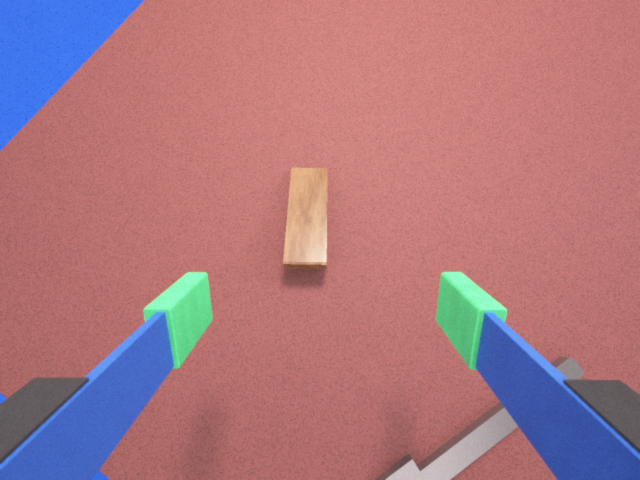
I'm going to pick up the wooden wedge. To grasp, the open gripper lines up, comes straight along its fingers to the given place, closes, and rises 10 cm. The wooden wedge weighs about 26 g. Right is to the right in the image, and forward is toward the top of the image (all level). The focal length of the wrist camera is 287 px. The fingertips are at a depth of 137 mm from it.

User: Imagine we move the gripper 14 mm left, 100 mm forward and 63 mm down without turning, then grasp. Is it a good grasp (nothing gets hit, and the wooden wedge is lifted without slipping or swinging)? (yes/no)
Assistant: no

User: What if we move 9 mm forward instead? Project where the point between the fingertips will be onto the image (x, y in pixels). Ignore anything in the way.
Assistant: (323, 277)

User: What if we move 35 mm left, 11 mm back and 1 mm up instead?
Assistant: (248, 321)

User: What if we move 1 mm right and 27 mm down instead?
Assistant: (325, 299)

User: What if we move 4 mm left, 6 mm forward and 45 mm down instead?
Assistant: (316, 291)

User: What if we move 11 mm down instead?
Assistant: (323, 299)

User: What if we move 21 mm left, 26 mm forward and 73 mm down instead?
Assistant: (295, 266)

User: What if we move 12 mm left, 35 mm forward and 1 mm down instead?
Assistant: (300, 227)
